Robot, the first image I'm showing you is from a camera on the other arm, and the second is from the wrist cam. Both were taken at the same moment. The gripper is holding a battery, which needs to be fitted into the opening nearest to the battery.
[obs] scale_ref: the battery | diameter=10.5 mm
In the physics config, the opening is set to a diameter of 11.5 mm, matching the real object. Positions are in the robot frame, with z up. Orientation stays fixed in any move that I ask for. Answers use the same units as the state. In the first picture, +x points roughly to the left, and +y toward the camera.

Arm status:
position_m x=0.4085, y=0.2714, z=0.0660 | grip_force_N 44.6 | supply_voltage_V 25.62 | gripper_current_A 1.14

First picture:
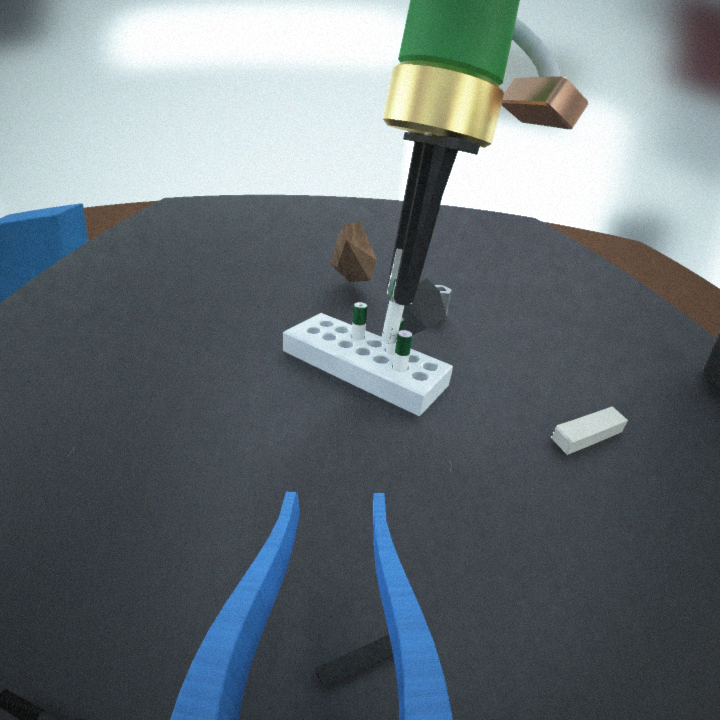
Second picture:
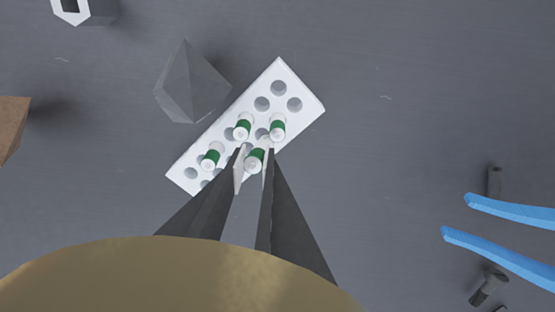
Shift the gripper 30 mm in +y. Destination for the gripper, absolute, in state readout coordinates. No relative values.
x=0.4085, y=0.3014, z=0.0660
